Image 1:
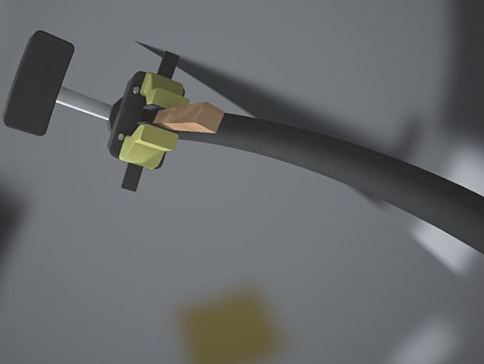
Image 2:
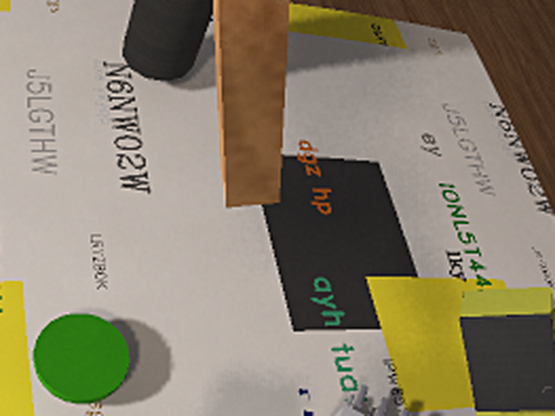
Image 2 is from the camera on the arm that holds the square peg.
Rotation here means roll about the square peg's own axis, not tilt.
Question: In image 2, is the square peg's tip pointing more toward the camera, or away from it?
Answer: Away
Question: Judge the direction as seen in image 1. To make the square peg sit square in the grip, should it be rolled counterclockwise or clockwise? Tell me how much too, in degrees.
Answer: Counterclockwise, 7 degrees
